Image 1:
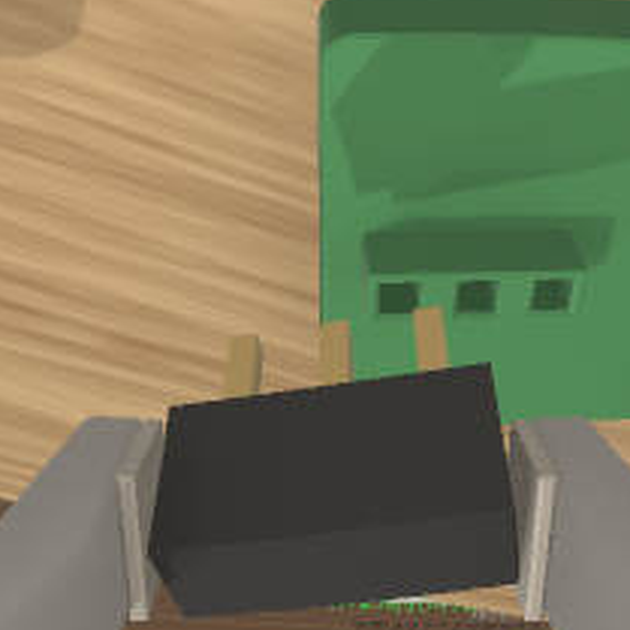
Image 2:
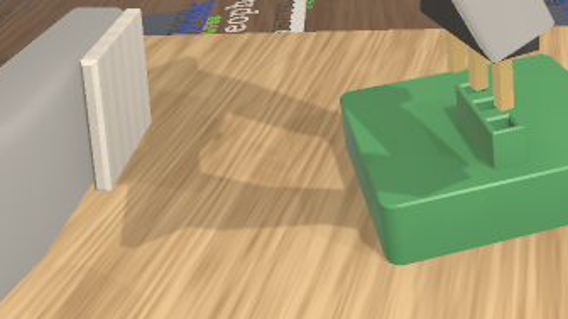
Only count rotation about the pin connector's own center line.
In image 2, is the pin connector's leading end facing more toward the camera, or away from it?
away

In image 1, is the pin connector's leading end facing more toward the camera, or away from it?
away

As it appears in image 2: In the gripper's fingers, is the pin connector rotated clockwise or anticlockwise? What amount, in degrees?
11° anticlockwise
